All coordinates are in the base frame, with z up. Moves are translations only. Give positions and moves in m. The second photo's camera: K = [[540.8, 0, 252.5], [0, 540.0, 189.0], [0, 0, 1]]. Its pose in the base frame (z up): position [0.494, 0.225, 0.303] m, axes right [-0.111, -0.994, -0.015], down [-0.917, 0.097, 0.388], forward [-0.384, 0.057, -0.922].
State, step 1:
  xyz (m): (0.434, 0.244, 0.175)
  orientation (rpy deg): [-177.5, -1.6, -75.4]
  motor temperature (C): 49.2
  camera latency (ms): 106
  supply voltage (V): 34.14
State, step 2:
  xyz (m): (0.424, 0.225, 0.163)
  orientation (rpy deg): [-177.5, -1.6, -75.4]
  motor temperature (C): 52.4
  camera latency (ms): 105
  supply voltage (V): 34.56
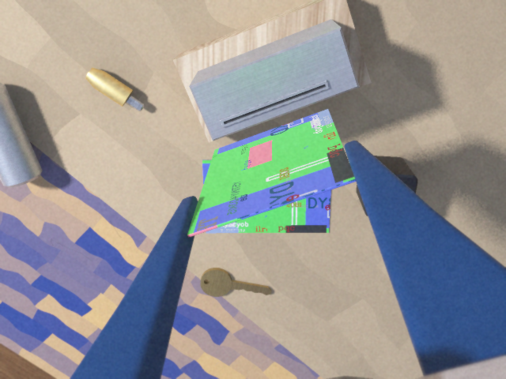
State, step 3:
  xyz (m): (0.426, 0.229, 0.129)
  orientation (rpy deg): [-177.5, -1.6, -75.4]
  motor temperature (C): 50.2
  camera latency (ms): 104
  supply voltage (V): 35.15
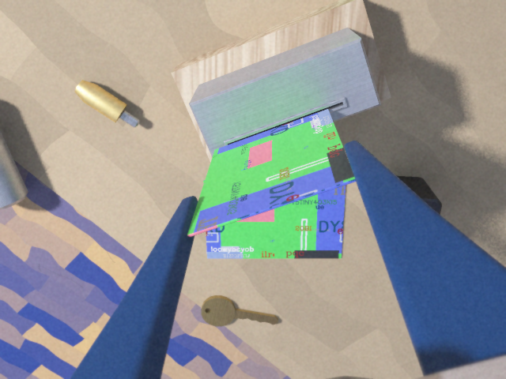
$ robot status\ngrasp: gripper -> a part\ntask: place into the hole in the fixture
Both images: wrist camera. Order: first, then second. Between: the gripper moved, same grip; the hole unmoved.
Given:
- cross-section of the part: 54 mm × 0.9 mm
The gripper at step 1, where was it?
(0.434, 0.244, 0.175)
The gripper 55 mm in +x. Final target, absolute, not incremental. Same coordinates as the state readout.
(0.481, 0.229, 0.129)
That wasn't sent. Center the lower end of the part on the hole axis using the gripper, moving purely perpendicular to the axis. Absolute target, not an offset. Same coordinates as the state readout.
(0.428, 0.223, 0.129)
